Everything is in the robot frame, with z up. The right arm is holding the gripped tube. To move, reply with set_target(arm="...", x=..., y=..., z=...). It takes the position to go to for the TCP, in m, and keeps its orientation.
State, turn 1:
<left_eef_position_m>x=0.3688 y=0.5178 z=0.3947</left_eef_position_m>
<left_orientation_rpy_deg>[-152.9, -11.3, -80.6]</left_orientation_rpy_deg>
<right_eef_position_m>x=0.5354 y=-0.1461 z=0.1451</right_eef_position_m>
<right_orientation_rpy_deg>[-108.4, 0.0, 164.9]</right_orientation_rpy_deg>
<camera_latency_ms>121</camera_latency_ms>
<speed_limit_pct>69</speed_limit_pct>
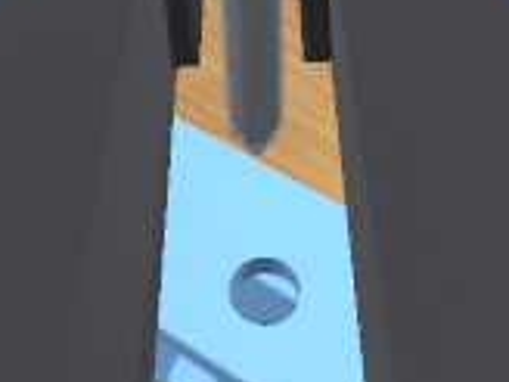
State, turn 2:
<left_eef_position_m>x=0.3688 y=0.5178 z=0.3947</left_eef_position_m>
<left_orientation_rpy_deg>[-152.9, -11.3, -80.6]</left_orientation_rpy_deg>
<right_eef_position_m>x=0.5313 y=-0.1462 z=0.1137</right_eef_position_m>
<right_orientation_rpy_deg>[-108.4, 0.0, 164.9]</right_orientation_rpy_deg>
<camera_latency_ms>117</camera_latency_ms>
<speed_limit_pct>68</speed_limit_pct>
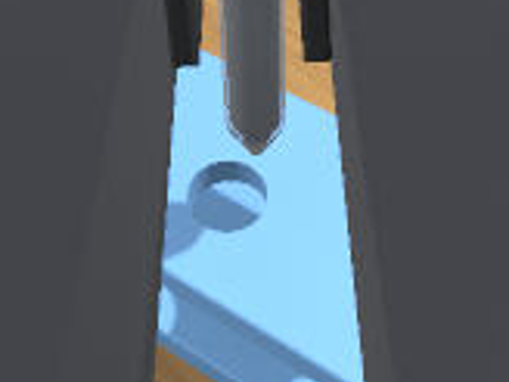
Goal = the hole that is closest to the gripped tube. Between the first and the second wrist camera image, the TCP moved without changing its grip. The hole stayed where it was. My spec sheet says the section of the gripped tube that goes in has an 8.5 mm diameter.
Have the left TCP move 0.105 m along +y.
set_target(arm="left", x=0.3688, y=0.6228, z=0.3947)

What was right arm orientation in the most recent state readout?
[-108.4, 0.0, 164.9]
